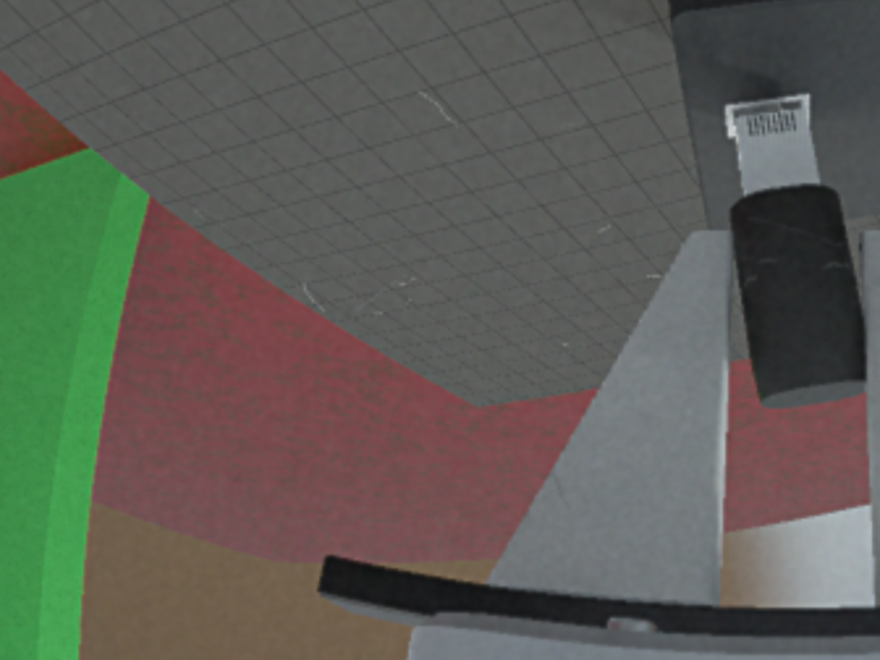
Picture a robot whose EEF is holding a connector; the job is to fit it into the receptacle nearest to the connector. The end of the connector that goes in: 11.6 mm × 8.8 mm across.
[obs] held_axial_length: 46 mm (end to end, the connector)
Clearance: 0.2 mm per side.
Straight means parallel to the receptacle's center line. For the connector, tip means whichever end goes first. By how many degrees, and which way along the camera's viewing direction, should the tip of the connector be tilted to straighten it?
6° away from the camera
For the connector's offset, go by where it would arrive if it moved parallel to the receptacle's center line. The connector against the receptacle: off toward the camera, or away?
toward the camera
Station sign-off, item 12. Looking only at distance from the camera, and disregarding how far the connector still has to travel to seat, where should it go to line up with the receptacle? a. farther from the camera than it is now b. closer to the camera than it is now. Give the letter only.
a
